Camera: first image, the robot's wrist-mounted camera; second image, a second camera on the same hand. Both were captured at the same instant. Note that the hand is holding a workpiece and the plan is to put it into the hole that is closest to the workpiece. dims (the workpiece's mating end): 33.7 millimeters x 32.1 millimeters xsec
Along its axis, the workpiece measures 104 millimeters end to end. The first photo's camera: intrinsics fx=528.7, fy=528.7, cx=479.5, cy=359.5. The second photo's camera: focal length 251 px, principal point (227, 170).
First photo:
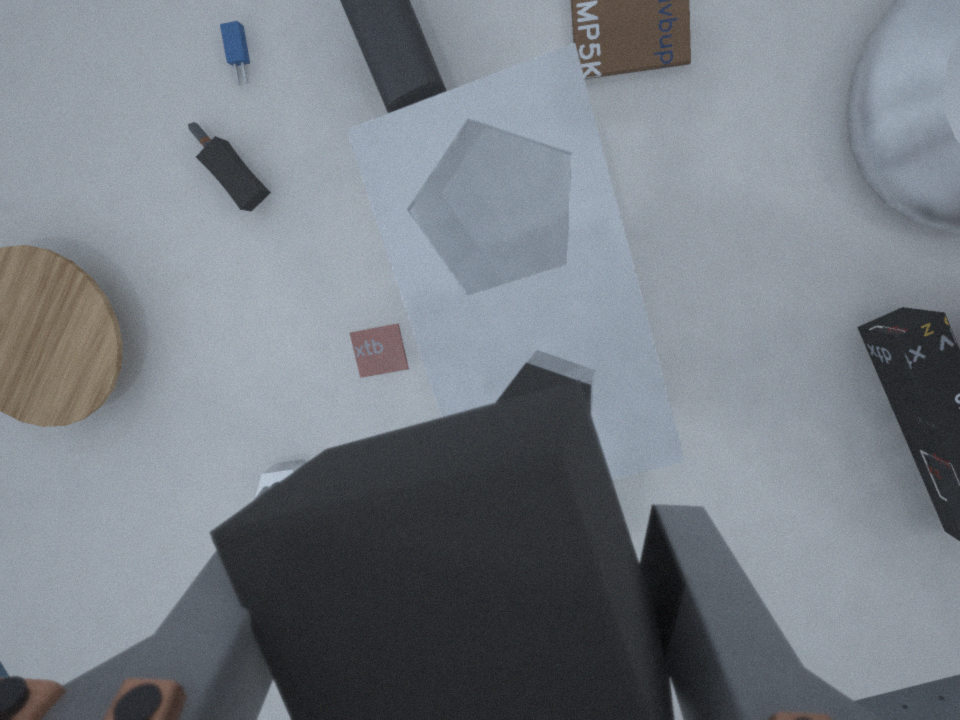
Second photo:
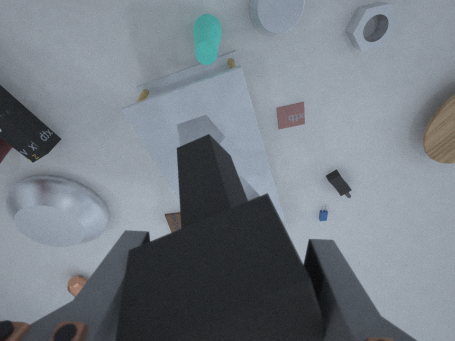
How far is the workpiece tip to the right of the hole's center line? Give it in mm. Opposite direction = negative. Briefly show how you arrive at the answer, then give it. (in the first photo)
Tip at (543, 415), hole at (551, 397)
Gap along the axis ≈ 25.2 mm
Pushed straight in, it lands at (543, 395)
Its miss has a component of 7.8 px to the left
Scale that way ≈ 2.81 px/mm
Offset = 7.8 / 2.81 = 2.8 mm
Final answer: -2.8
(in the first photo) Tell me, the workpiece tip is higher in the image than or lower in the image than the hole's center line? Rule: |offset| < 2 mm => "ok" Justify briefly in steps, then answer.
Tip at (543, 415), hole at (551, 397)
Gap along the axis ≈ 25.2 mm
Pushed straight in, it lands at (543, 395)
Its miss has a component of 2.1 px toward the top of the picture
Scale that way ≈ 2.71 px/mm
Offset = 2.1 / 2.71 = 0.8 mm
Final answer: ok
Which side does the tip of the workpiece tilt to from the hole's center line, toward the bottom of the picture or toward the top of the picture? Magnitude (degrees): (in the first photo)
Up, 2°
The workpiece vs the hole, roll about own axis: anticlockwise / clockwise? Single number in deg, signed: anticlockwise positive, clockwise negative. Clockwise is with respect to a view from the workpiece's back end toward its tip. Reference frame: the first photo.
2
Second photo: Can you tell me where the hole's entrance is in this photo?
(199, 137)
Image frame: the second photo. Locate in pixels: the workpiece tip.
(202, 159)
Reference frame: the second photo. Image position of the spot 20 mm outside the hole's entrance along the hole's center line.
(198, 153)
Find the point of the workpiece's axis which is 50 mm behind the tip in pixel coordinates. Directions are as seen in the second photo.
(214, 217)
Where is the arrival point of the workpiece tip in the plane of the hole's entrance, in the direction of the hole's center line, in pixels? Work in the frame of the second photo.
(203, 138)
